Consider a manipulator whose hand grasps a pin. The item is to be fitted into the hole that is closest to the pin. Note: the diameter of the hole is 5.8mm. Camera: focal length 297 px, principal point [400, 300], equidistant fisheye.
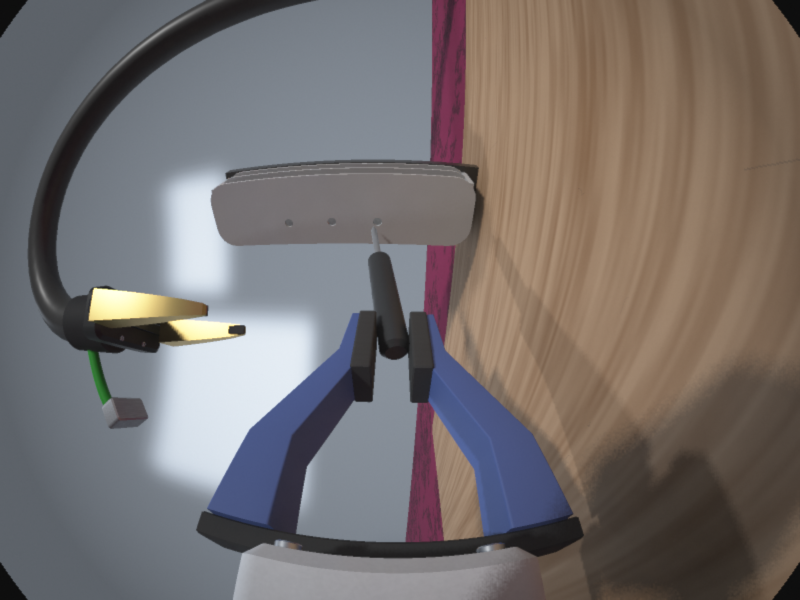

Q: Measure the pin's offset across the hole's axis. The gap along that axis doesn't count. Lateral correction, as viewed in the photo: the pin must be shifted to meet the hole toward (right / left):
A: Right
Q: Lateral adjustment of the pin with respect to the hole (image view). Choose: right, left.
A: Right
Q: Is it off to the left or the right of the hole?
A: left
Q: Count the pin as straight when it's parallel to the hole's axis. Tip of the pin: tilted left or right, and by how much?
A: Left by 8.5°
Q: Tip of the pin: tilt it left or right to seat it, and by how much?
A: Right by 8.5°
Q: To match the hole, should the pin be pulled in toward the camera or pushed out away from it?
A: Pulled in
